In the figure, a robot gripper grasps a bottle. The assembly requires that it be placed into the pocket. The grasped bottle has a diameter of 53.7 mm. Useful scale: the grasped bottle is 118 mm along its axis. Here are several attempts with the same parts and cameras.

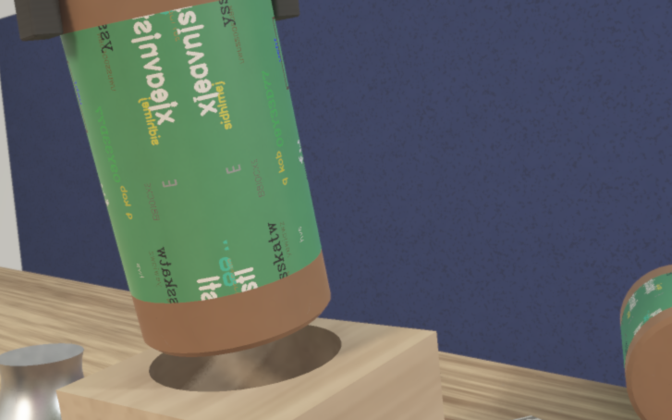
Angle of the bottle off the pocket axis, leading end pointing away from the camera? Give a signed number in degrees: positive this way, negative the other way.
2
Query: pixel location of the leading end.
(238, 319)
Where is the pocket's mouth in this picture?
(245, 354)
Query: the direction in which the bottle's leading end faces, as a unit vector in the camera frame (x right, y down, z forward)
[0.20, 0.94, 0.29]

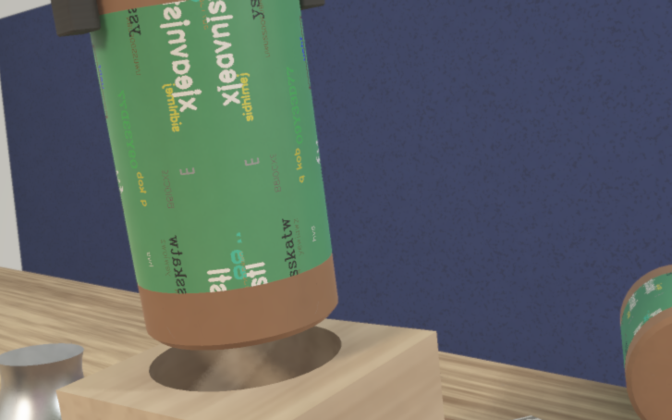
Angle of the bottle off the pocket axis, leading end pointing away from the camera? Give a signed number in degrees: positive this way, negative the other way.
0
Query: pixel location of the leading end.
(243, 318)
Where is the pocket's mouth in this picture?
(245, 354)
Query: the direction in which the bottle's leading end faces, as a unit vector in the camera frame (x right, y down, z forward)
[0.13, 0.96, 0.25]

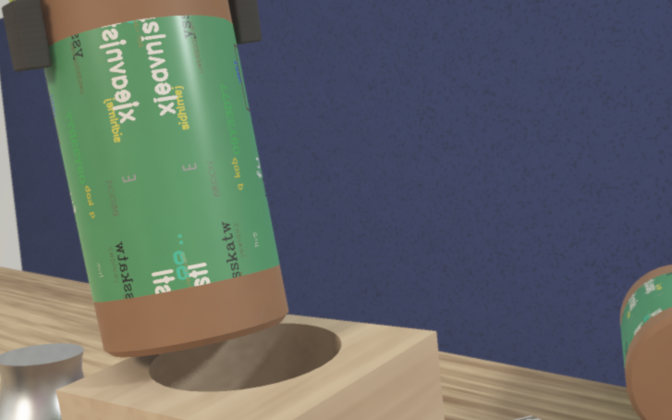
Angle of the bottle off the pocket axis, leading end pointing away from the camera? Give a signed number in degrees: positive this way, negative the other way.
-10
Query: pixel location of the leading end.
(198, 335)
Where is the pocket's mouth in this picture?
(245, 354)
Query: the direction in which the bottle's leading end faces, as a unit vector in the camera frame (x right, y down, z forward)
[0.19, 0.98, 0.07]

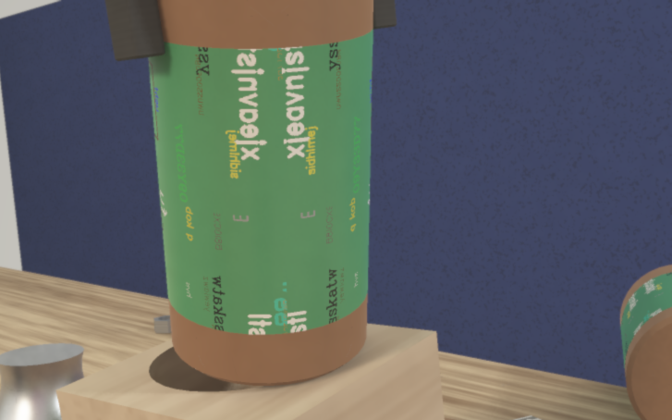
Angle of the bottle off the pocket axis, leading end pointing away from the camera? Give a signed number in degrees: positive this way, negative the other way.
11
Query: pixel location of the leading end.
(269, 338)
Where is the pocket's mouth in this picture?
(245, 354)
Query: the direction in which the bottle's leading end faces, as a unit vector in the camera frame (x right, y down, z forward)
[0.01, 0.91, 0.42]

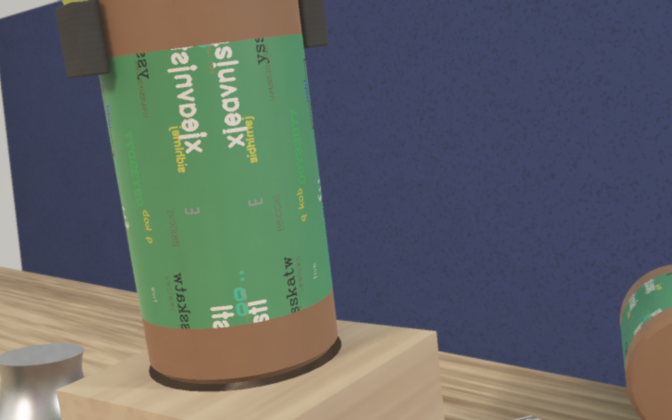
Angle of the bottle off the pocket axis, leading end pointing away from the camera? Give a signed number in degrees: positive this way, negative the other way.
0
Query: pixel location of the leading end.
(245, 350)
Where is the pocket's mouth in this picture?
(245, 354)
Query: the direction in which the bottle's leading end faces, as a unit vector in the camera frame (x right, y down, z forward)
[0.12, 0.96, 0.25]

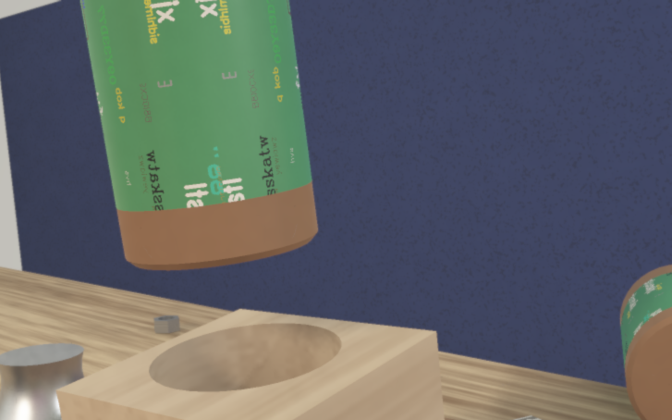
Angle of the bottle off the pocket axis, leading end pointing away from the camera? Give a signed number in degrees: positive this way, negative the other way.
-2
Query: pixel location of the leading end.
(223, 249)
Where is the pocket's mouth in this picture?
(245, 354)
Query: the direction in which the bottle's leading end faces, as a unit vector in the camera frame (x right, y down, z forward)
[0.13, 0.97, 0.21]

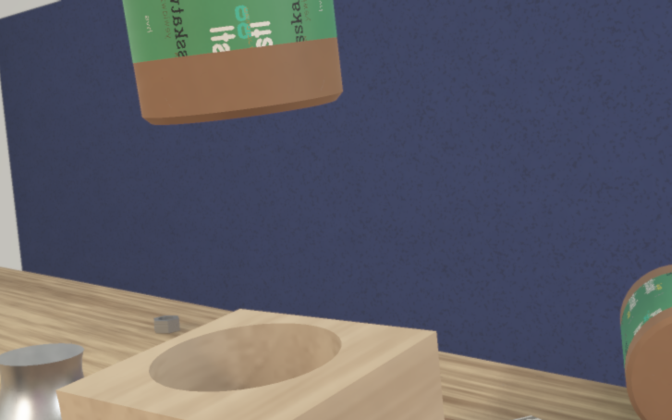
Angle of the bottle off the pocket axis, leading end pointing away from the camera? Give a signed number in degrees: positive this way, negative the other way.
0
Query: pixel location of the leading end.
(244, 110)
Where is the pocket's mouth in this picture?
(245, 354)
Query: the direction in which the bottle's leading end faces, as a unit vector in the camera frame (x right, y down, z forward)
[0.12, 0.96, 0.25]

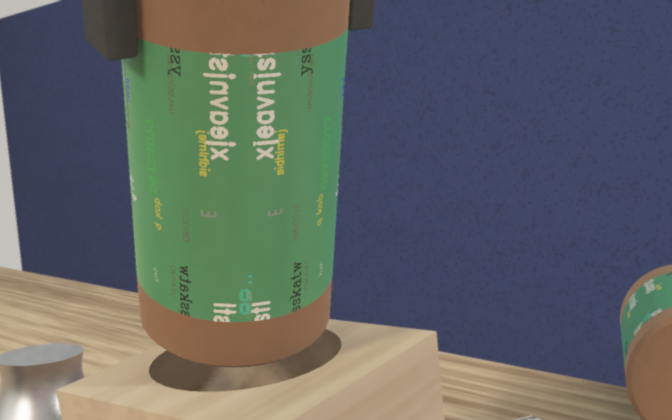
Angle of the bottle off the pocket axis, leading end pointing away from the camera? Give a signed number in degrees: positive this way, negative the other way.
18
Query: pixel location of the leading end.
(235, 314)
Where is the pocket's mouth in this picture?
(245, 354)
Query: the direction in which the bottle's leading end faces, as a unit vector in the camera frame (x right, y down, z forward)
[-0.04, 0.85, 0.53]
